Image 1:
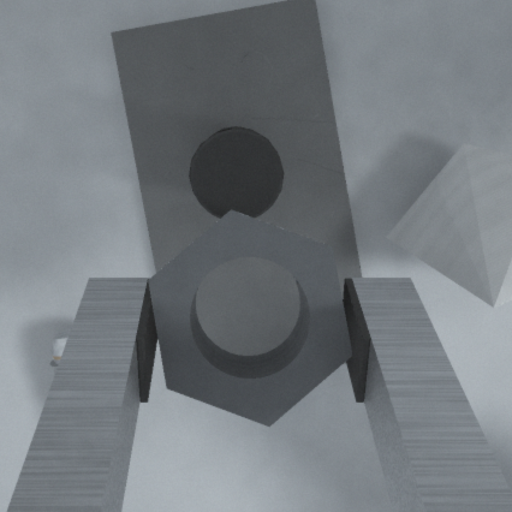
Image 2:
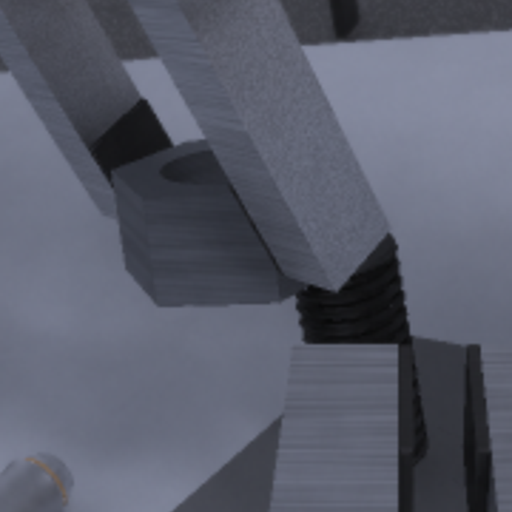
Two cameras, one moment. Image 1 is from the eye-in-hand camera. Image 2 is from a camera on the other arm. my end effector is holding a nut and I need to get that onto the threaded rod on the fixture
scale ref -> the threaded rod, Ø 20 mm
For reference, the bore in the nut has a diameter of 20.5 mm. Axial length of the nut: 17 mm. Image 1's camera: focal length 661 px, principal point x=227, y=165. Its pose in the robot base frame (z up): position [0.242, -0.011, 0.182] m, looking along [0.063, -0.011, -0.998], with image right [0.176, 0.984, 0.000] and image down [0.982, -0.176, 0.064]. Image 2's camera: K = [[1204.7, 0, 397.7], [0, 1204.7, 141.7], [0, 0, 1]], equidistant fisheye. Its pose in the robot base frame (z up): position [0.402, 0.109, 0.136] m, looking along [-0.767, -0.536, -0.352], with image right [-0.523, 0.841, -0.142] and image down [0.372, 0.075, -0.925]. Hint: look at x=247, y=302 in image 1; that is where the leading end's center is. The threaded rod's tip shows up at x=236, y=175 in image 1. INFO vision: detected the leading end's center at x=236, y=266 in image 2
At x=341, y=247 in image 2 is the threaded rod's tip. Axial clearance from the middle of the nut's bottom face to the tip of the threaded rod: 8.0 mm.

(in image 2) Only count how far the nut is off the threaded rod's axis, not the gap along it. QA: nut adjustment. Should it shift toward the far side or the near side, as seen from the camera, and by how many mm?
Far side, 16.7 mm
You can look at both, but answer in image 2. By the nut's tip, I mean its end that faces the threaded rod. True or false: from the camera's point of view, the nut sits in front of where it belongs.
True
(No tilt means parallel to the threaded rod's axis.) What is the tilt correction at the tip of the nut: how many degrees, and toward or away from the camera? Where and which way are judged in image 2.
5° away from the camera
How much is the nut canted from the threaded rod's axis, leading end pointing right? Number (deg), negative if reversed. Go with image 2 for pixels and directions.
-5
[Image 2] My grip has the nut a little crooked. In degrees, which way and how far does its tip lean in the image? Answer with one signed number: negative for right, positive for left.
5°
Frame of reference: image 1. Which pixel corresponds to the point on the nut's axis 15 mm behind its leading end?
x=249, y=315
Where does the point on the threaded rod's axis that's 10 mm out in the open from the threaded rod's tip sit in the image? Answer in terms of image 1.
x=237, y=180
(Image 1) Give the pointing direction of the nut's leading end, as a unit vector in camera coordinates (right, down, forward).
[0.01, 0.06, 1.00]
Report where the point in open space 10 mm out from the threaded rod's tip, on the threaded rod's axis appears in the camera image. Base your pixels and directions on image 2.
x=331, y=195
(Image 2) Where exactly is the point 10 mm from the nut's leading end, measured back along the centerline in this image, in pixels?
x=229, y=207
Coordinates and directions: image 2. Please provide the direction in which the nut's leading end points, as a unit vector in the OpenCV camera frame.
[0.07, 0.96, 0.26]
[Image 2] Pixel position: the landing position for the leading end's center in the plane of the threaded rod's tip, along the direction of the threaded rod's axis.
x=246, y=310
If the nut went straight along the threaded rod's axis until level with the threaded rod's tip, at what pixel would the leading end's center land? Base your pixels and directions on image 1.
x=246, y=292
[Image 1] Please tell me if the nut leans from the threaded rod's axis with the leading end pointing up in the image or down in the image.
down
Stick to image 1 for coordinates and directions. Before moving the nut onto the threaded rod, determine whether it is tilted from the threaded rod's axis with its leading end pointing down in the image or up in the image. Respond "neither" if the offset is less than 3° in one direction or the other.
down
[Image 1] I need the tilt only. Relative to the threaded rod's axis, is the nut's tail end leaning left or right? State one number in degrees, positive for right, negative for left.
-1
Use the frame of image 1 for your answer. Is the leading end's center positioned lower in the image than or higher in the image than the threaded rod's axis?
lower
